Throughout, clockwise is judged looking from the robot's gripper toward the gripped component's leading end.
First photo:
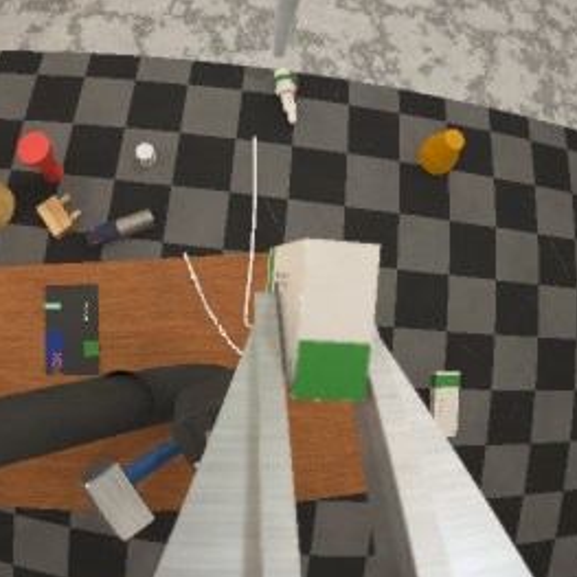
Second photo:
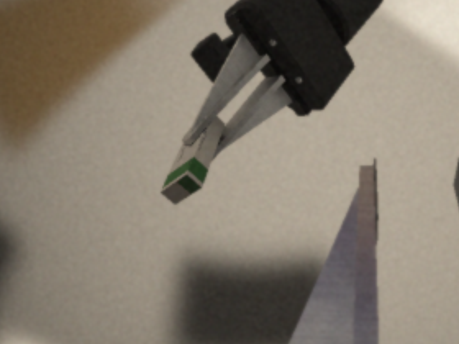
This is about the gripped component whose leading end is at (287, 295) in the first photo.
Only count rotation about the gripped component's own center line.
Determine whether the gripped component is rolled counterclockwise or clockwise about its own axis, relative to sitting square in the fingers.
clockwise
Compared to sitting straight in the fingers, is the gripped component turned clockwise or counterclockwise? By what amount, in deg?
5° clockwise
